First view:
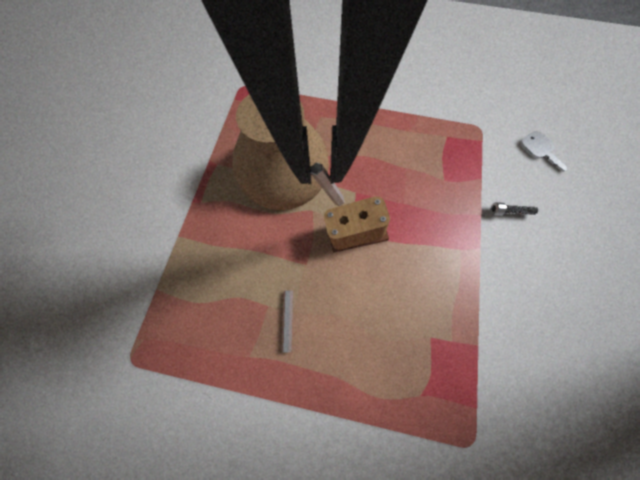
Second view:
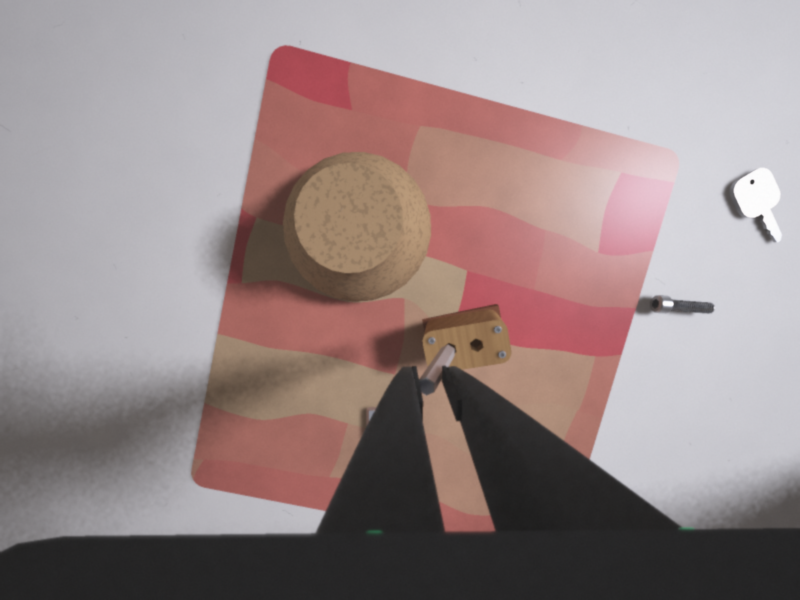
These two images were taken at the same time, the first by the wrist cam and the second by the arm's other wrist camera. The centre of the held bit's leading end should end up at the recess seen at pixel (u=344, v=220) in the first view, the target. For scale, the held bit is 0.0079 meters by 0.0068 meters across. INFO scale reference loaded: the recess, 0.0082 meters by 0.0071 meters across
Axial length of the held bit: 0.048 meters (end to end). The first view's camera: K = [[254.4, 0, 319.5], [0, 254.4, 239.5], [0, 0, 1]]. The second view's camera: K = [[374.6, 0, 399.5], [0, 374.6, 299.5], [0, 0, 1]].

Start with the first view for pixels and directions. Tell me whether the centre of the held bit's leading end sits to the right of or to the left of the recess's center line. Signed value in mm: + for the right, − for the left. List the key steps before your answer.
Tip at (339, 201), recess at (344, 220)
Gap along the axis ≈ 23.5 mm
Pushed straight in, it lands at (342, 213)
Its miss has a component of 0.8 px to the left
Scale that way ≈ 1.28 px/mm
Offset = 0.8 / 1.28 = 0.6 mm
Answer: -0.6
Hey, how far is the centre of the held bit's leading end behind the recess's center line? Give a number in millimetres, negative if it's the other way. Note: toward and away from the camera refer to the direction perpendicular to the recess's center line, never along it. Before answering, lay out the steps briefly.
The first view: tip at (339, 201), recess at (344, 220)
The second view: tip at (447, 351), recess at (449, 349)
Let g be the gap along the axis, d the offset away from the first view's camera, and s the offset to the right in the first view
s ≈ -0.6 mm
In the first view it looks 13.5 mm out along the axis: 0.35 g + 0.94 d = 13.5
In the second view it looks 1.0 mm out along the axis: 0.27 g - 0.96 d - 0.07 s = 1.0
Solving: g = 23.5 mm, d = 5.6 mm
Answer: 5.6
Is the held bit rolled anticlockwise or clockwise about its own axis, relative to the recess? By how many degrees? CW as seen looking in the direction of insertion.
clockwise, 11 degrees
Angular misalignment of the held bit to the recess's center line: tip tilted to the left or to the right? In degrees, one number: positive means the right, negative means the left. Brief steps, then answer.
Tip at (339, 201)
30 mm back along its center line: (326, 182)
If it were straight, that would be at (335, 180)
The difference has a component of 9.5 px to the left
At about 1.7 px/mm, that's 9.5 / 1.7 = 5.6 mm
Its tail end leans asin(5.6 / 30) = 11° that way, so its tip points to the right
Answer: 11
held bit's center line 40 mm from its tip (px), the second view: (430, 379)
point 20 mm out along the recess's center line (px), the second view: (450, 359)
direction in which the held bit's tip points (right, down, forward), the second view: [0.30, -0.16, 0.94]
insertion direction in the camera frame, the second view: [0.12, -0.14, 0.98]
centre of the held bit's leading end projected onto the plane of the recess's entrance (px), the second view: (447, 340)
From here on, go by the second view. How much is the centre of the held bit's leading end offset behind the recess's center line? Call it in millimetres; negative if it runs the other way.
-5.6
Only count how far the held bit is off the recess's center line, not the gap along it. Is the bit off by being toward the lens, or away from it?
Toward the lens, 5.6 mm.
